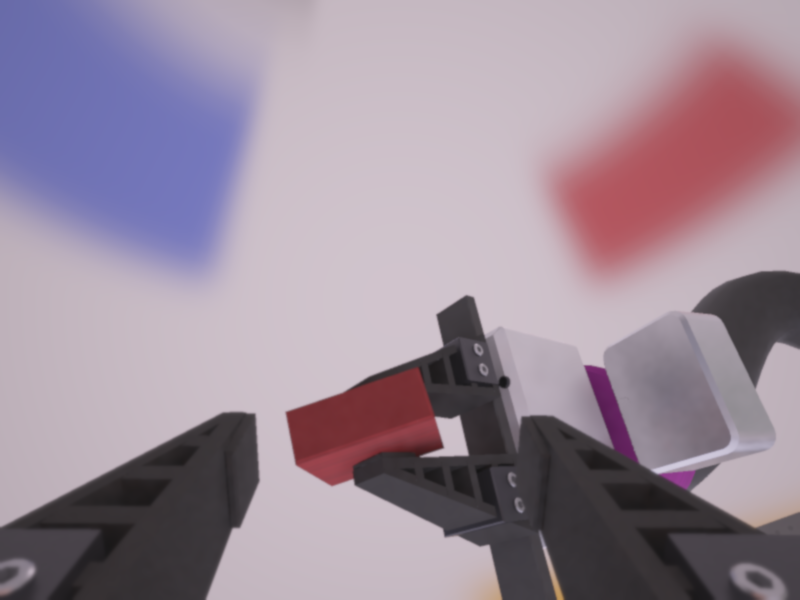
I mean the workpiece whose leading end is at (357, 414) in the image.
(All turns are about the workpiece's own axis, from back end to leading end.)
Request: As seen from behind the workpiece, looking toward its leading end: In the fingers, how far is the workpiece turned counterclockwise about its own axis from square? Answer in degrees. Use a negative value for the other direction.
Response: -7
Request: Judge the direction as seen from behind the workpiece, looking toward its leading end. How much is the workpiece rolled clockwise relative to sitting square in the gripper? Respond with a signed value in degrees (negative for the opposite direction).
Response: 7
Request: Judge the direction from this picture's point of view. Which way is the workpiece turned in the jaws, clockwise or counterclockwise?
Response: counterclockwise
